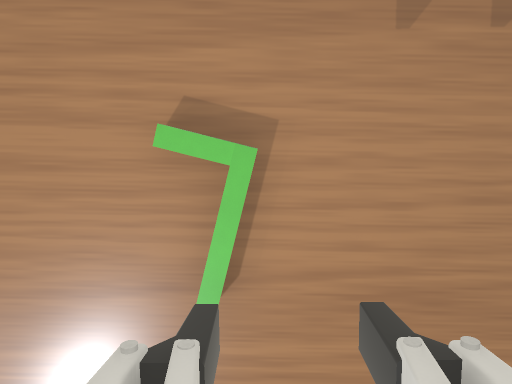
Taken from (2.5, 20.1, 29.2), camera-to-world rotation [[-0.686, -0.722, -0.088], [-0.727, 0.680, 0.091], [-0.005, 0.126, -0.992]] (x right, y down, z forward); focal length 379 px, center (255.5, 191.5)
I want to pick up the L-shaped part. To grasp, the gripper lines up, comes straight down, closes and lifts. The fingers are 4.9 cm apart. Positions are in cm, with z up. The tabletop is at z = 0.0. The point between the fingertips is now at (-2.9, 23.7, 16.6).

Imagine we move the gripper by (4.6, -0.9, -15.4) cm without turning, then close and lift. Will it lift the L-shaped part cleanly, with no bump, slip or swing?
Yes.

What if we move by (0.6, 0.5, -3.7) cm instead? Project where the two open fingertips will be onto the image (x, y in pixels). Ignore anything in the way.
(209, 286) and (319, 285)

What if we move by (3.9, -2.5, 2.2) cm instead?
(177, 213) and (354, 210)

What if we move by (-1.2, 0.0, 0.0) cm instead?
(242, 351) and (381, 350)

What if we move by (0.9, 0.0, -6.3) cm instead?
(219, 257) and (315, 255)
